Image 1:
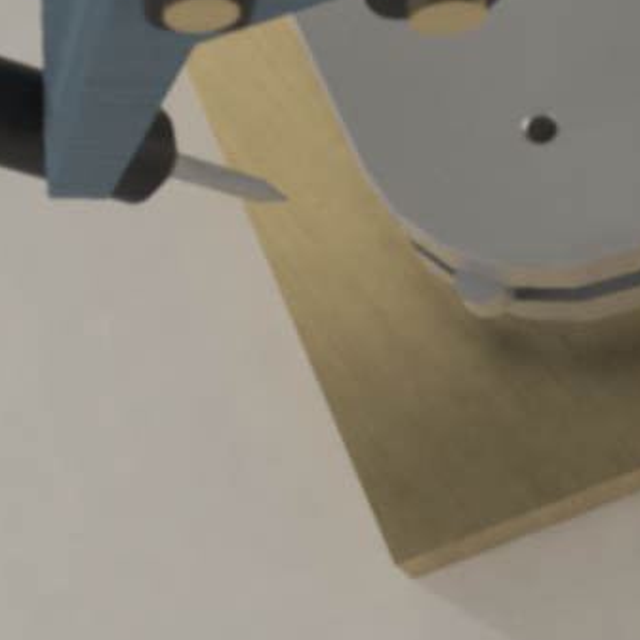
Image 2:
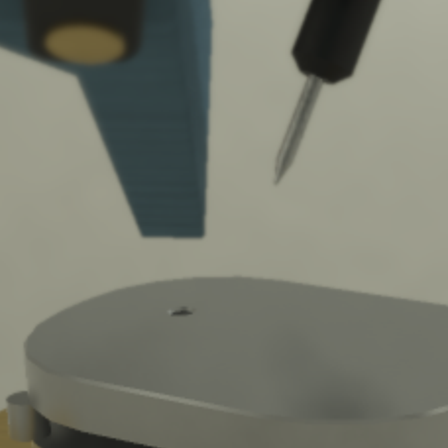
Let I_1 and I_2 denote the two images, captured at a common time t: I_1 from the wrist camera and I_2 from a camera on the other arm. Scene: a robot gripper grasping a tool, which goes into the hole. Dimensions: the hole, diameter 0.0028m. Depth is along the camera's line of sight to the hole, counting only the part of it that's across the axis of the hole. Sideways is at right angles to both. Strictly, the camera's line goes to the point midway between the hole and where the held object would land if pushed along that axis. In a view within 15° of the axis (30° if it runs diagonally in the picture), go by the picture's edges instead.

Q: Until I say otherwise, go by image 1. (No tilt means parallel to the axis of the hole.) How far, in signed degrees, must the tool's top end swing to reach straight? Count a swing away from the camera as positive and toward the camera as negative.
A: -13°
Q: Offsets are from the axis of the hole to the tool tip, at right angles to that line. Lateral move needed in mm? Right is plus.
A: 23.5 mm
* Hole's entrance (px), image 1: (541,127)
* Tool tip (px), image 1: (287,199)
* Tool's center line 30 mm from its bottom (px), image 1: (31,121)
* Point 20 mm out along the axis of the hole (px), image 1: (505,40)
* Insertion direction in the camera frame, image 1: [0.46, 0.35, 0.82]
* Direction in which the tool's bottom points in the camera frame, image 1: [0.84, 0.23, 0.49]
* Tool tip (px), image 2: (275,185)
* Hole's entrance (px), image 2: (181,311)
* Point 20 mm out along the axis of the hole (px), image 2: (172,157)
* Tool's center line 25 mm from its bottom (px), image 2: (340,15)
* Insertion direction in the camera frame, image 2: [0.03, 0.96, 0.27]
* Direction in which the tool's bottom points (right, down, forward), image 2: [-0.35, 0.93, -0.09]
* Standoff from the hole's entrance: 10.9 mm
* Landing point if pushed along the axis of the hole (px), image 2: (278,261)
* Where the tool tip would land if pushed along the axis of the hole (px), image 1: (317,236)
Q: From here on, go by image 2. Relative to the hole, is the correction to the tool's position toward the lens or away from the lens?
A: Toward the lens
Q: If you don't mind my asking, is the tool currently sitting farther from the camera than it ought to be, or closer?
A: farther
